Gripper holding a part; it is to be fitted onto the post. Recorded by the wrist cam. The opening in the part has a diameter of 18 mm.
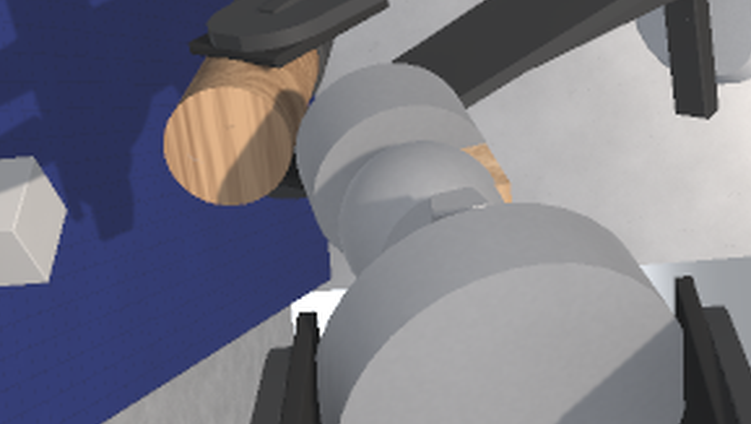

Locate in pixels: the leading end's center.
(382, 141)
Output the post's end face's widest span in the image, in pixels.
129 px
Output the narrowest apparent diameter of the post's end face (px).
117 px
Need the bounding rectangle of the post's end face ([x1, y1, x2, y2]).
[163, 87, 291, 205]
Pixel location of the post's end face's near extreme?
(243, 89)
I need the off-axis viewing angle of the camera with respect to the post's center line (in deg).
23°
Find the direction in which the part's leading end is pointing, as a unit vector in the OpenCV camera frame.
[-0.33, -0.44, 0.83]
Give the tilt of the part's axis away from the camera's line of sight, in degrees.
32°
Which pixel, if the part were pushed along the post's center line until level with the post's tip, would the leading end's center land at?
(384, 126)
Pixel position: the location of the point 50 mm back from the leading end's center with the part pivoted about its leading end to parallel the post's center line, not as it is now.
(355, 327)
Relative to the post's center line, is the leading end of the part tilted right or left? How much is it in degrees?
Left, 18°
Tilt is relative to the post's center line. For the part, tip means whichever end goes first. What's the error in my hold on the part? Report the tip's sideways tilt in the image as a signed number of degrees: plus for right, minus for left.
-18°
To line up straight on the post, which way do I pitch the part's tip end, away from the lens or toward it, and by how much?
Away from the lens, 4°
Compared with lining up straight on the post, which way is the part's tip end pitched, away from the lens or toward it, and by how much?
Toward the lens, 4°
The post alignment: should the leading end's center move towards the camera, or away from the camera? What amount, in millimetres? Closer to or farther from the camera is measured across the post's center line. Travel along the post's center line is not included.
Away, 9 mm
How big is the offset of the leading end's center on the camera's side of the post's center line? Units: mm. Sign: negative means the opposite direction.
9
